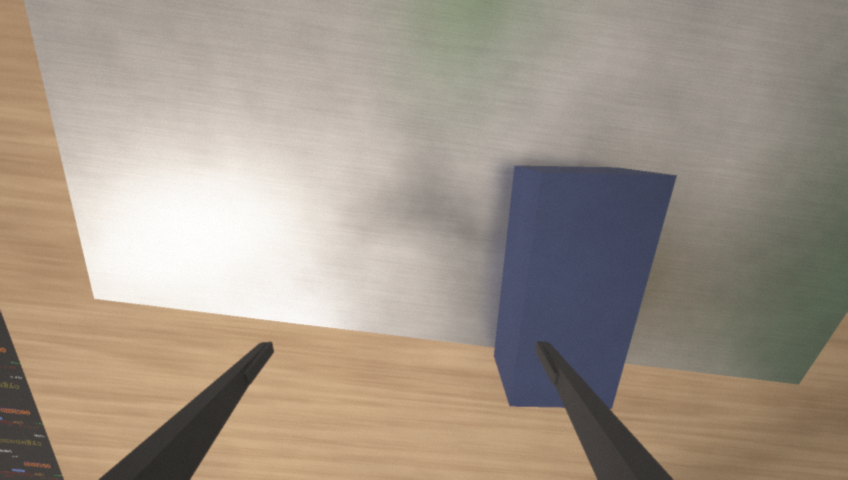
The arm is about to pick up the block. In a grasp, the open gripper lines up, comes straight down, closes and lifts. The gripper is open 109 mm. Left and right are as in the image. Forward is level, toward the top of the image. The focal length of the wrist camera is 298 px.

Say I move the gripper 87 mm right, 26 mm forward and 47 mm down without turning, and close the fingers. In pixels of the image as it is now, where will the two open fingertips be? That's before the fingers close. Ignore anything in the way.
(470, 250) and (674, 249)

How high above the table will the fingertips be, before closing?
26 mm

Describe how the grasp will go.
It's held firmly, and lifts cleanly.

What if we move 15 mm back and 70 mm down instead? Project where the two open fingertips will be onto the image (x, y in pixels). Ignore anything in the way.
(329, 296) and (495, 295)

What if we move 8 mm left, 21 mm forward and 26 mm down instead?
(276, 275) and (505, 274)

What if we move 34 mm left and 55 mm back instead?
(221, 442) and (450, 443)
